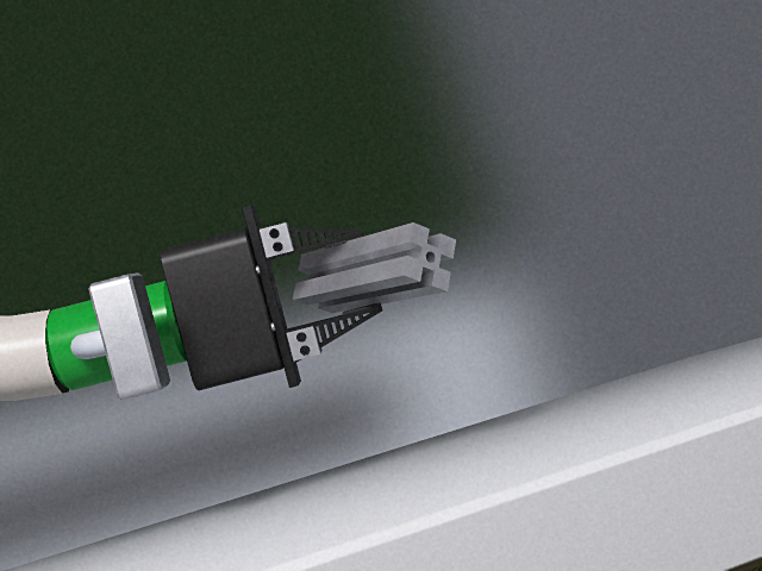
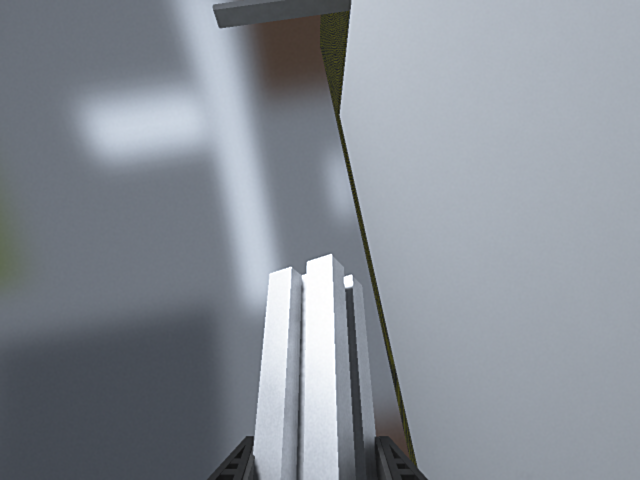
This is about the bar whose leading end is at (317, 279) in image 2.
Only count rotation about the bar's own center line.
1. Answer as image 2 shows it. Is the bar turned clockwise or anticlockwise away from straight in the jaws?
anticlockwise
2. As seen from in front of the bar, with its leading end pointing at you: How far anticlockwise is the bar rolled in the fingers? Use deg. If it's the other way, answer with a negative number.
-30
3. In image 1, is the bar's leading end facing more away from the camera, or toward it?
toward
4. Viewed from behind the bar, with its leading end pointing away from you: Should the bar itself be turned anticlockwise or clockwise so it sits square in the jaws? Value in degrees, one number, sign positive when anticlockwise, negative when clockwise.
-30
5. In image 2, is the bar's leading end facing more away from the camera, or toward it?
away
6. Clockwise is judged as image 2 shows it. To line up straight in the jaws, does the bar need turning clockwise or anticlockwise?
clockwise
